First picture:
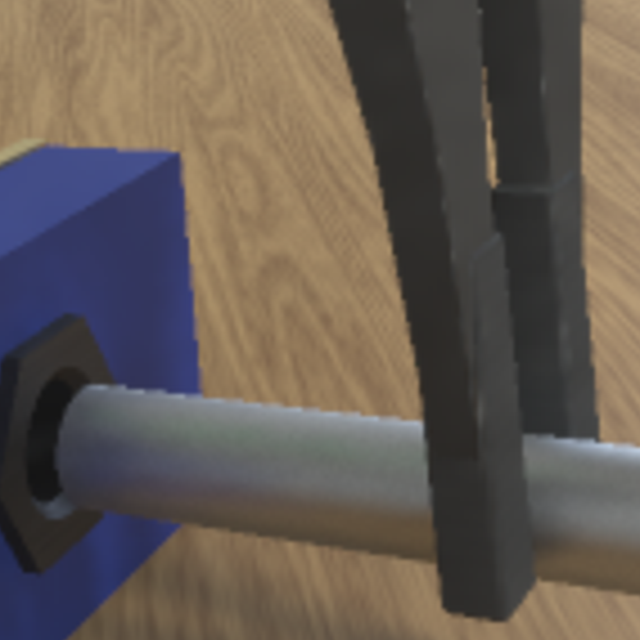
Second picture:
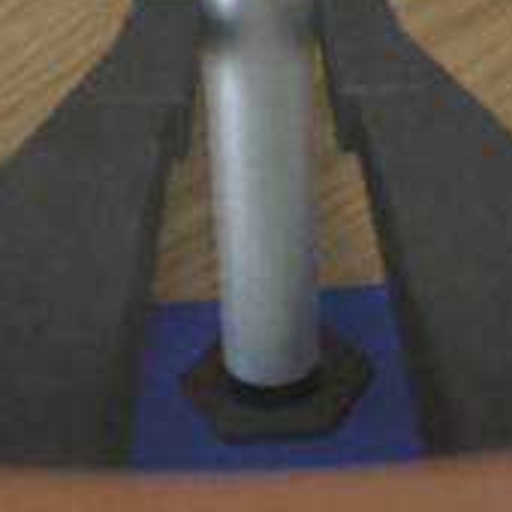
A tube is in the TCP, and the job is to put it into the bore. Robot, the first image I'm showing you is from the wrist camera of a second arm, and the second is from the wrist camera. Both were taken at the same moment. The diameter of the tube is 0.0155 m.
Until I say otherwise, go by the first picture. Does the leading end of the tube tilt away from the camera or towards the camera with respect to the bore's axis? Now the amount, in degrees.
Away, 4 degrees
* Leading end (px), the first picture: [89, 446]
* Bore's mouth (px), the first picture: [63, 442]
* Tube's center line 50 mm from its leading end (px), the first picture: [457, 496]
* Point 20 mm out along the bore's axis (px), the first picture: [202, 460]
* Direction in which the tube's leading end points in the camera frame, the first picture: [-0.84, 0.05, 0.54]
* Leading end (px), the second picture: [271, 354]
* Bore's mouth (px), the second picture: [274, 372]
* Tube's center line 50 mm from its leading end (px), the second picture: [260, 73]
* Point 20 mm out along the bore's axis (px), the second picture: [262, 274]
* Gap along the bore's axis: 0.0038 m
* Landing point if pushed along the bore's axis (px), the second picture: [273, 372]
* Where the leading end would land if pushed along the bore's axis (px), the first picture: [63, 442]
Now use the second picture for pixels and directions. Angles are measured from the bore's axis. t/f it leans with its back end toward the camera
true
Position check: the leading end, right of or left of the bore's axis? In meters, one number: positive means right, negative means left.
-0.0001
